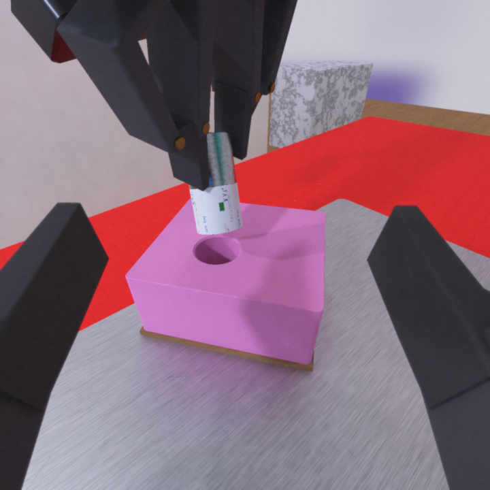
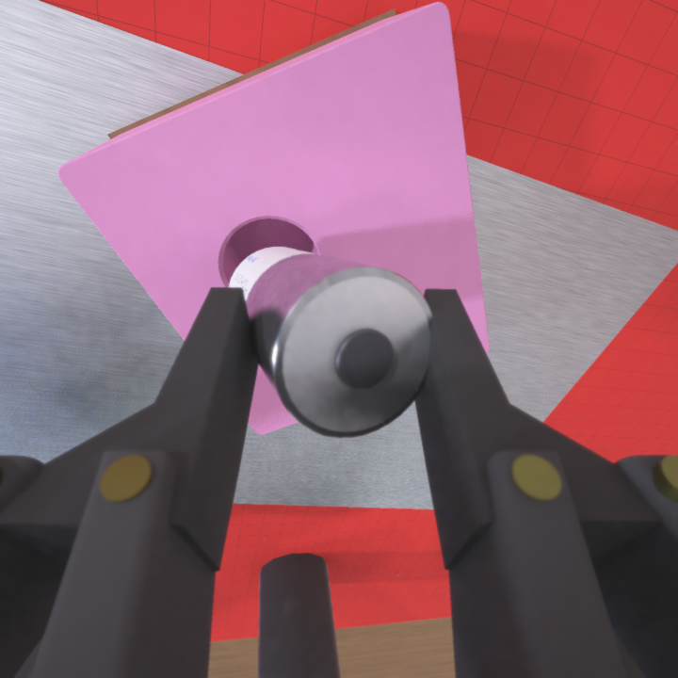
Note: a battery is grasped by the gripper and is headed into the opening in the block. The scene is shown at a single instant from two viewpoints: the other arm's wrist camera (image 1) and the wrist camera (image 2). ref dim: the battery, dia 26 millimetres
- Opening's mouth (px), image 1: (217, 248)
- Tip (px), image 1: (220, 229)
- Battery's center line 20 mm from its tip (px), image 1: (214, 194)
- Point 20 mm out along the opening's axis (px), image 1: (215, 220)
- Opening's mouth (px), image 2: (272, 267)
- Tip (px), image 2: (279, 298)
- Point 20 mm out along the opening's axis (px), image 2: (273, 303)
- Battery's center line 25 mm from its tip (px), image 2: (309, 319)
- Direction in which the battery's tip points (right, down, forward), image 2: [-0.38, -0.28, 0.88]
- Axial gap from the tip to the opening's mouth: 14 mm
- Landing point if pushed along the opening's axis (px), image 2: (277, 274)
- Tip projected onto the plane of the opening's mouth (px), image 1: (221, 248)
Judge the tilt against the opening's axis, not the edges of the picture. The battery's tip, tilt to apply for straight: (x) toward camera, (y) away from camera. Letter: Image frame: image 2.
x
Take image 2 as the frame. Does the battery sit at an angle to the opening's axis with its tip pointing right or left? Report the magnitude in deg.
13° left
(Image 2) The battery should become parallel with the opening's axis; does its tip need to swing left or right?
Right
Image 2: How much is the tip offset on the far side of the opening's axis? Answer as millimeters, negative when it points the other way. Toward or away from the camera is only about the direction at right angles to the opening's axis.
2
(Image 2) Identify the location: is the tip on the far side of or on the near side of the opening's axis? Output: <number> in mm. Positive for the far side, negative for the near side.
2
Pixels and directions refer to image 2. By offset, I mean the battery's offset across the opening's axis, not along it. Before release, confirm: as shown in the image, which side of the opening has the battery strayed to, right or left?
Right
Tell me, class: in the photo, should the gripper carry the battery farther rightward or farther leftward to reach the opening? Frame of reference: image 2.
It should carry it farther leftward.
